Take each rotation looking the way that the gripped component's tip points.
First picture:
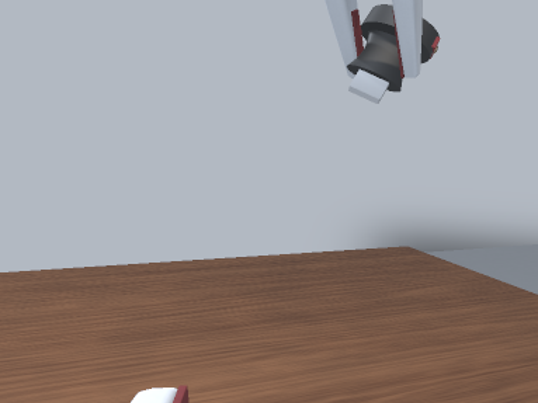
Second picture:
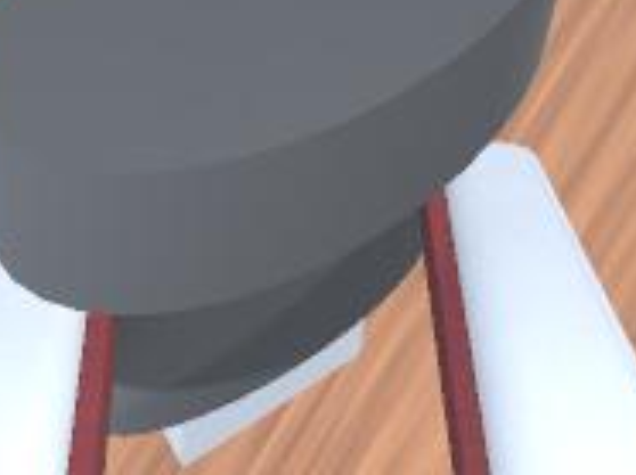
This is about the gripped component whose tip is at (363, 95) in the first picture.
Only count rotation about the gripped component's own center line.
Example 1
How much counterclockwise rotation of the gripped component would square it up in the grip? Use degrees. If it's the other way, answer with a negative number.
-31
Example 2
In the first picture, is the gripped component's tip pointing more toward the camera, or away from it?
toward
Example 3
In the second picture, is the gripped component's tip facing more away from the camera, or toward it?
away
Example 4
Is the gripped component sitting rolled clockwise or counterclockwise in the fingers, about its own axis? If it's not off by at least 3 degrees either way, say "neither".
counterclockwise
